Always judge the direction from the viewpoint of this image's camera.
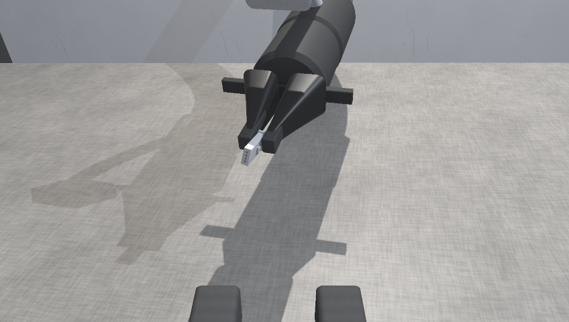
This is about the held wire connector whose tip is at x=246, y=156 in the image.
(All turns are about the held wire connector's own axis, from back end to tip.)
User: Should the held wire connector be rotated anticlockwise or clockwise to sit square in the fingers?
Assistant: anticlockwise
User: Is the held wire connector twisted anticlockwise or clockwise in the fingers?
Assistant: clockwise
